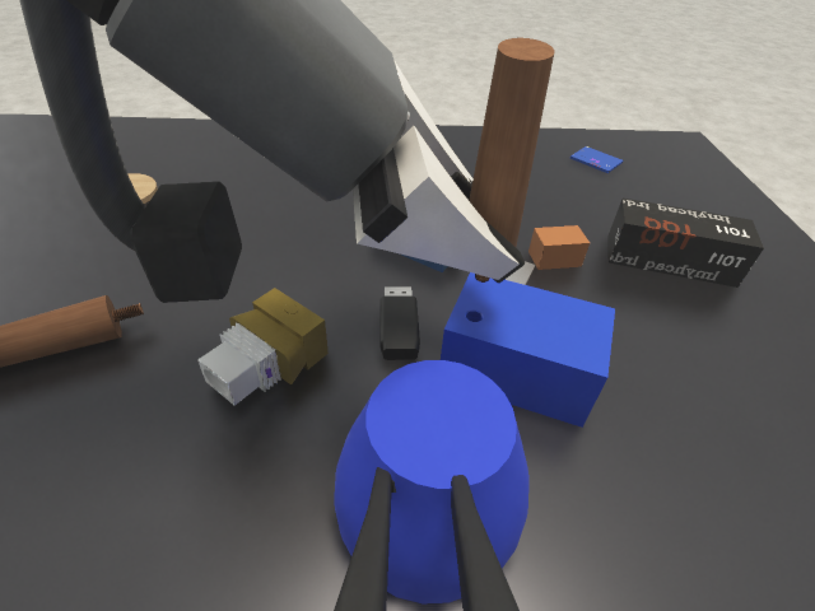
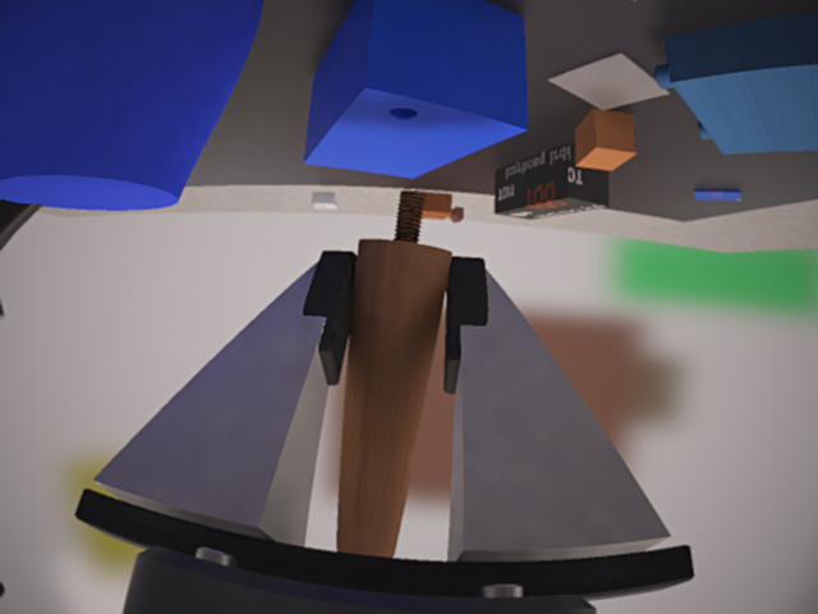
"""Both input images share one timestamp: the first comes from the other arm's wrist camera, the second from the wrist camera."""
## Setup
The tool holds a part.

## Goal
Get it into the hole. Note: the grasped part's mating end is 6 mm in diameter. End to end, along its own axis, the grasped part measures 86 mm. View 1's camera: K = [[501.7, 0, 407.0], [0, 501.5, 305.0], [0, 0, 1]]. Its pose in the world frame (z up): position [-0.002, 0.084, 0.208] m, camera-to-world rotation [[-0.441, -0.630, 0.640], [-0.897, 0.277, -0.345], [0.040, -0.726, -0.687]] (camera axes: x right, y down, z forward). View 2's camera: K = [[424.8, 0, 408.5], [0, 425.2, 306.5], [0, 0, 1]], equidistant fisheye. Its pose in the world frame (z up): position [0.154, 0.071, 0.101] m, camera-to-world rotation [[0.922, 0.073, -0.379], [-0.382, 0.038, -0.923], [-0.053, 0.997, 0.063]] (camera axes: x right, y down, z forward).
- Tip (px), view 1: (482, 277)
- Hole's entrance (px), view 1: (474, 315)
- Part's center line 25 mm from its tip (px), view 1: (491, 227)
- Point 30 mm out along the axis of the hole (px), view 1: (484, 258)
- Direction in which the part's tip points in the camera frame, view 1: [-0.02, 0.67, 0.75]
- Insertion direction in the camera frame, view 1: [-0.04, 0.73, 0.69]
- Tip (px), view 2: (412, 193)
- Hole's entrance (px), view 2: (403, 114)
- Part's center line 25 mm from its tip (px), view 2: (397, 306)
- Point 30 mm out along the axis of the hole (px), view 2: (395, 245)
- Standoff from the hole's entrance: 18 mm
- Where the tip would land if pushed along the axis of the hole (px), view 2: (417, 117)
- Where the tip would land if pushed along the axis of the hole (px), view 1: (476, 310)
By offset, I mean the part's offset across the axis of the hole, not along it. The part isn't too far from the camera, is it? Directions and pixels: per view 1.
Yes, it is.
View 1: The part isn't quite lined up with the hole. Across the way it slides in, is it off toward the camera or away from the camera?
away
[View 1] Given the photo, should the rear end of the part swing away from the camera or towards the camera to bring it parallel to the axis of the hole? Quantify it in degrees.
Away, 5 degrees
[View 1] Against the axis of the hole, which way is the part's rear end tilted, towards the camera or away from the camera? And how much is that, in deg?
Towards, 5 degrees
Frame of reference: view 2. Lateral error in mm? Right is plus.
3 mm
